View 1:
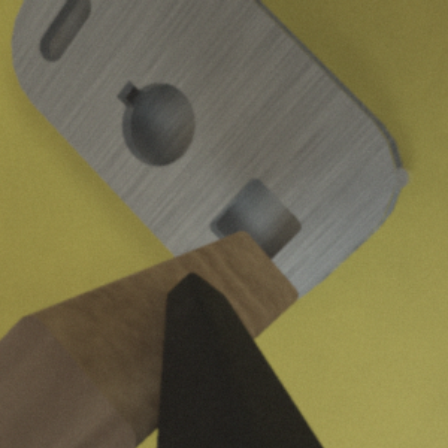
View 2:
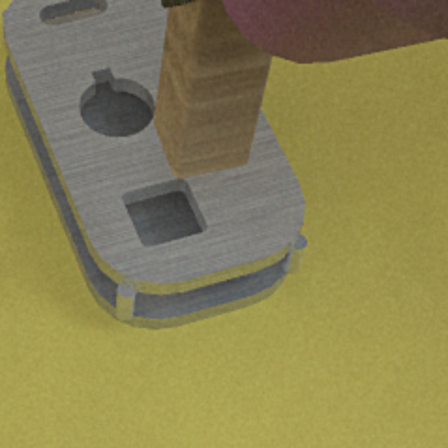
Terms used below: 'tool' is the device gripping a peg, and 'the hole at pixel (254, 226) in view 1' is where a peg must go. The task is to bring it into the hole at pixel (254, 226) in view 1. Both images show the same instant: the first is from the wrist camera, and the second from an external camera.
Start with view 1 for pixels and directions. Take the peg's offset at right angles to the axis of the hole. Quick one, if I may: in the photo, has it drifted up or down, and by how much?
Down, 12.5 mm
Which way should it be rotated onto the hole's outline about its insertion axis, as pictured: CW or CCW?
CCW
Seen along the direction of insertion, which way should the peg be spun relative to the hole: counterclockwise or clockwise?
It should be spun counterclockwise.
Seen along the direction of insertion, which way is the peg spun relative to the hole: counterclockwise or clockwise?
It's spun clockwise.
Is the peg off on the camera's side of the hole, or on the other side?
the camera's side
